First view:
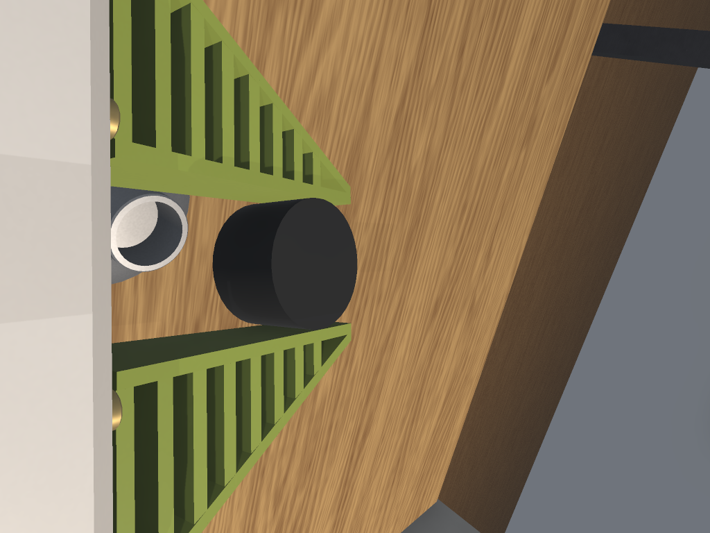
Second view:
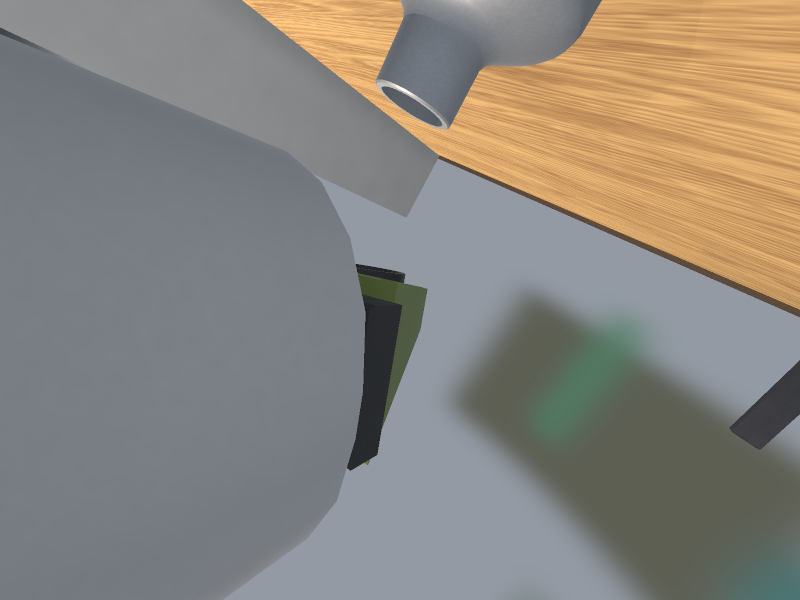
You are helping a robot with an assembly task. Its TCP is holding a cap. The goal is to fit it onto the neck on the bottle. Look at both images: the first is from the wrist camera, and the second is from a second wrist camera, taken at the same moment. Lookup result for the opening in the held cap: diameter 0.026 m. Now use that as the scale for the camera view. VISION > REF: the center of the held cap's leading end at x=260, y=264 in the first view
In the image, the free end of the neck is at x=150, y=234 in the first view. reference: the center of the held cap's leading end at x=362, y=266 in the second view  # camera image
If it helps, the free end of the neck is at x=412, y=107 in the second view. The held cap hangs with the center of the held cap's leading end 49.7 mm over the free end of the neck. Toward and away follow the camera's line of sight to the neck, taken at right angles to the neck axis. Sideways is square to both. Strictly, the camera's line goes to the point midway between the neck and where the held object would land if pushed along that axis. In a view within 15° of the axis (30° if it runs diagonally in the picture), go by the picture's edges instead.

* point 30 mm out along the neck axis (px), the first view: x=203, y=270
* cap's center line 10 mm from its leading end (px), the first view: x=290, y=263
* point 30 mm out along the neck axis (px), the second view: x=367, y=199
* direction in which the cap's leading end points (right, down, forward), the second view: [0.16, -0.98, -0.13]
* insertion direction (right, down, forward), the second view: [0.47, -0.83, -0.28]
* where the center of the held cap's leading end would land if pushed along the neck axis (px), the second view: x=438, y=119
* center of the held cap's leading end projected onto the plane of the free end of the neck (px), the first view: x=161, y=204

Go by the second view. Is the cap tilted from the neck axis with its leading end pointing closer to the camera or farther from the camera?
farther

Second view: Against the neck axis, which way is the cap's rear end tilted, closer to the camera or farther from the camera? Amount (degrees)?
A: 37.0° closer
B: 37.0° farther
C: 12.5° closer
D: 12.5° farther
C
